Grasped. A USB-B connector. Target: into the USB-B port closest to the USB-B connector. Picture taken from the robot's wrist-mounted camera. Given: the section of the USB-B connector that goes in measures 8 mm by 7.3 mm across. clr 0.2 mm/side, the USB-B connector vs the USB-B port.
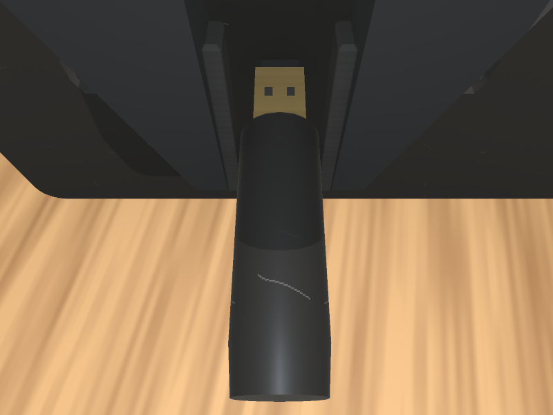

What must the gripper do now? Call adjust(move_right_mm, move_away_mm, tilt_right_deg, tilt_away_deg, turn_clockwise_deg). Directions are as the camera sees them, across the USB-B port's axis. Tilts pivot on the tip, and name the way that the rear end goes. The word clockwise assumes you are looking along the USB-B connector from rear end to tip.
adjust(0.0, 0.1, 0, 0, 0)

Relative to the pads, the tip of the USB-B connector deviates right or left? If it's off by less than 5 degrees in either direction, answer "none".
none

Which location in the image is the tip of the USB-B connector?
(279, 82)

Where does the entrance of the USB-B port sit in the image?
(279, 77)

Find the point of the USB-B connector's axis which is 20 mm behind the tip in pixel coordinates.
(279, 180)

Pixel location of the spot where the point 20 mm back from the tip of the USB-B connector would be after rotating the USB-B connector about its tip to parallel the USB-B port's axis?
(279, 180)

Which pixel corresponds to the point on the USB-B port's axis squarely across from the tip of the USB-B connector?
(279, 83)

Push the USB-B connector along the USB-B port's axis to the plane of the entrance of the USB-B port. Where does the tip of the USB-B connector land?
(279, 77)
